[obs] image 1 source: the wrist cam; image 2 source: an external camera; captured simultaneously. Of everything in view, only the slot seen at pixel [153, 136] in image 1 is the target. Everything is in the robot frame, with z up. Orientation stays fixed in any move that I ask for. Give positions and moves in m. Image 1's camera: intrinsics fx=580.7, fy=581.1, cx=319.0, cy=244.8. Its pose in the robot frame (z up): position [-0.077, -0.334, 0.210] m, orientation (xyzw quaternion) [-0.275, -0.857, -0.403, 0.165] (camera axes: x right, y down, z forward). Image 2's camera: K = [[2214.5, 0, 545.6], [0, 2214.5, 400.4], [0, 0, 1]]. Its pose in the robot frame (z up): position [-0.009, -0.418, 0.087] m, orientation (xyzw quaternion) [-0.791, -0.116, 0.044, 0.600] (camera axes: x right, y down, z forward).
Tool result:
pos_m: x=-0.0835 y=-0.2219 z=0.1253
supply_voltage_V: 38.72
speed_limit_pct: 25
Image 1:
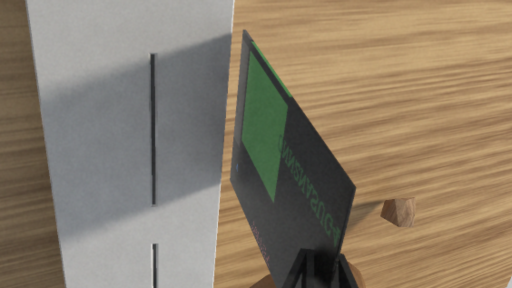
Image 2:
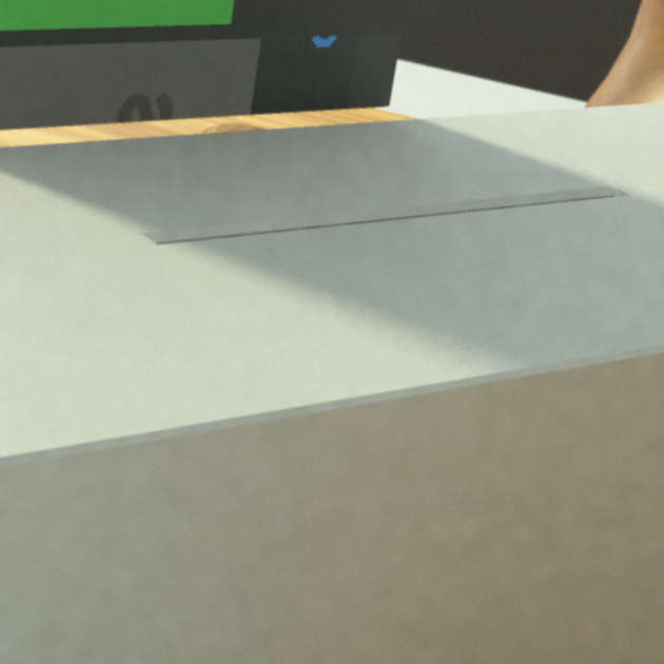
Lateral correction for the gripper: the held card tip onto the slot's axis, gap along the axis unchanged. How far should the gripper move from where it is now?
x=0.0269 y=-0.0074 z=-0.0048
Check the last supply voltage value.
38.72 V
